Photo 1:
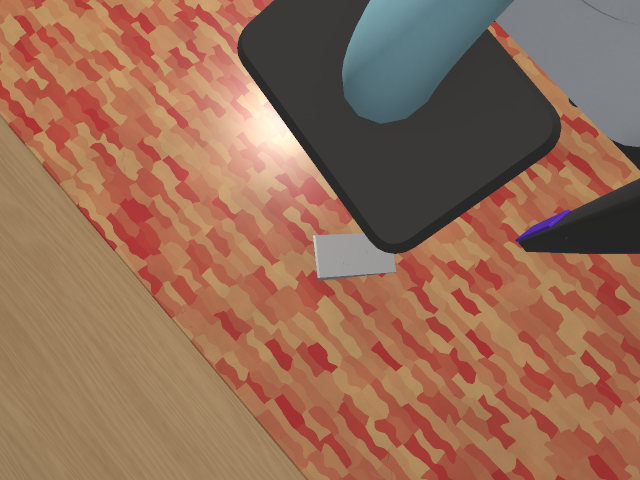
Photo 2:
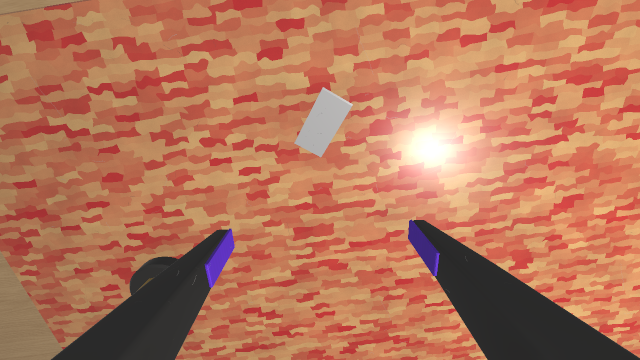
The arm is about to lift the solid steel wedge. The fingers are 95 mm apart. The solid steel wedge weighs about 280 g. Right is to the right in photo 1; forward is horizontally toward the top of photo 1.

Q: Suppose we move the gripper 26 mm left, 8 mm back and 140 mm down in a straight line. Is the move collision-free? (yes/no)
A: yes
